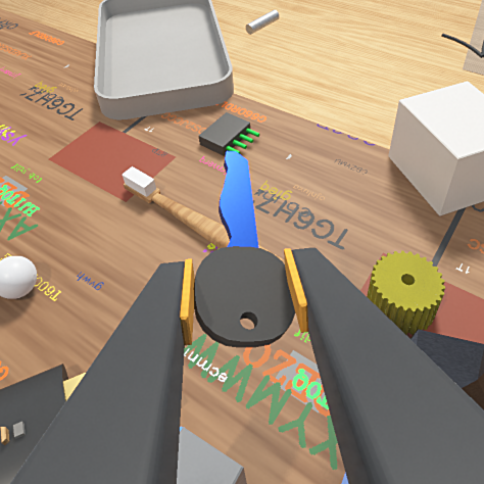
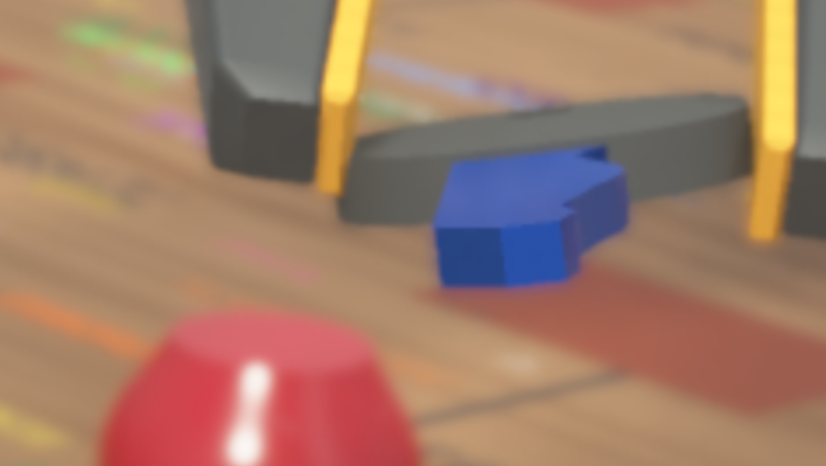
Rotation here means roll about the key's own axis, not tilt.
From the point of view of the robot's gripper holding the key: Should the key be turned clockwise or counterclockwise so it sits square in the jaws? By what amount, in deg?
Counterclockwise, 13°
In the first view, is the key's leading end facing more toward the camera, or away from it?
Away
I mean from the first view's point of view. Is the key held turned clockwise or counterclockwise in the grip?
Clockwise
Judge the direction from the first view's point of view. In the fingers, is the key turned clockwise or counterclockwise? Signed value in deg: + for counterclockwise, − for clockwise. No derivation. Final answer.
-13
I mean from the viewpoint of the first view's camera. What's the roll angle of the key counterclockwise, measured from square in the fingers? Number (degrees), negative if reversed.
-13
